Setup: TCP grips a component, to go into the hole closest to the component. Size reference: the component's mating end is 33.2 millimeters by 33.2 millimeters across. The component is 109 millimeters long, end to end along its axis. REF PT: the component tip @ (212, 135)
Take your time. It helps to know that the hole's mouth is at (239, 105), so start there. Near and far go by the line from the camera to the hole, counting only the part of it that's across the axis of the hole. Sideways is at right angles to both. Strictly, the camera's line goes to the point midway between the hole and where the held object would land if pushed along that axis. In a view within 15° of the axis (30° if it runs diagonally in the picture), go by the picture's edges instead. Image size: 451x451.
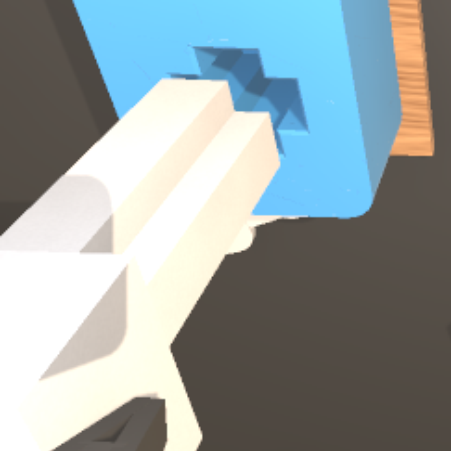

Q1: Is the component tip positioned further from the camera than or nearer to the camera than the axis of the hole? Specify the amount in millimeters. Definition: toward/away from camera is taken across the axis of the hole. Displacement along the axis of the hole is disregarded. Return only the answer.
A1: 1.6 mm nearer

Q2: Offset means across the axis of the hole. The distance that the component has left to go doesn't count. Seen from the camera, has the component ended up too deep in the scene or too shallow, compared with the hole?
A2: Too shallow

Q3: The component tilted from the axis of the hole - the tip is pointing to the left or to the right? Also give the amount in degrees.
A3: 2 deg right

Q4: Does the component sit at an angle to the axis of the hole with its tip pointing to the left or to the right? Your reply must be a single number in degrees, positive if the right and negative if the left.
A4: 2

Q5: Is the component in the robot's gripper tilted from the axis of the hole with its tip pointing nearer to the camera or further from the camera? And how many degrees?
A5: 3 deg further

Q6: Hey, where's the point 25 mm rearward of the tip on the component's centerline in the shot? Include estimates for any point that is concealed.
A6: (169, 188)

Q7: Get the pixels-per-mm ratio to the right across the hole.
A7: 3.9

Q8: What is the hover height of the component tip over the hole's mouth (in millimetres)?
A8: 18.2

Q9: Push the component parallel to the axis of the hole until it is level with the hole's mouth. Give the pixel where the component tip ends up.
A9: (237, 99)

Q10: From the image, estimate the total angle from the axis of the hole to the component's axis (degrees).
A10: 3
